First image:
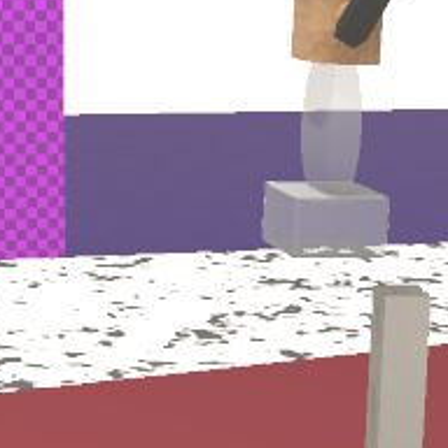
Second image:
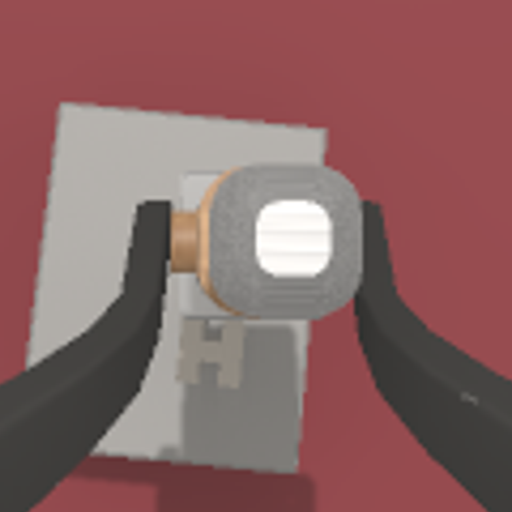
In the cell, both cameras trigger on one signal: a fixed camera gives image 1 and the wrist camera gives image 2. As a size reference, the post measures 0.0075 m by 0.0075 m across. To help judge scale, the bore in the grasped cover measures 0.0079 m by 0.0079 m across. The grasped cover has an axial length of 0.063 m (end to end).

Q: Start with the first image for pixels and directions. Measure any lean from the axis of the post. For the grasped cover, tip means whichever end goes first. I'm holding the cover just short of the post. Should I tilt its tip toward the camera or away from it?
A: Away from the camera.
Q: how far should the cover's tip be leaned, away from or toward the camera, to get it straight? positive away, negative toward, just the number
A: +3°
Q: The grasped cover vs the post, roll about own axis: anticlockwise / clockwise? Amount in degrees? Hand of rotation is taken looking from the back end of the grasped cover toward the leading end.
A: 6 deg anticlockwise
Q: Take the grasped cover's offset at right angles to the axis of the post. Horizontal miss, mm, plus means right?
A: -12.8 mm
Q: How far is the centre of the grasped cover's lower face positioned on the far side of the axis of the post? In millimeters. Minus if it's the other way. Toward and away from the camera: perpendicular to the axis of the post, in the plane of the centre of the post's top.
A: -0.2
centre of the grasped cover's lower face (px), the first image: x=323, y=248
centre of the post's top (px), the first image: x=401, y=290
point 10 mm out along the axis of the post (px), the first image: x=405, y=228
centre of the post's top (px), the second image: x=210, y=351
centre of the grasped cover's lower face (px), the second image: x=249, y=245
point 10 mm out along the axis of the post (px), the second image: x=209, y=354
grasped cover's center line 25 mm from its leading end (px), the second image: x=261, y=243
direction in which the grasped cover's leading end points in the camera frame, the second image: [-0.06, 0.18, 0.98]
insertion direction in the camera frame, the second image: [-0.02, 0.21, 0.98]
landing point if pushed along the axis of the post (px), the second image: x=248, y=247
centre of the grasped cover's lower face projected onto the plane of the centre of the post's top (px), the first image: x=321, y=287
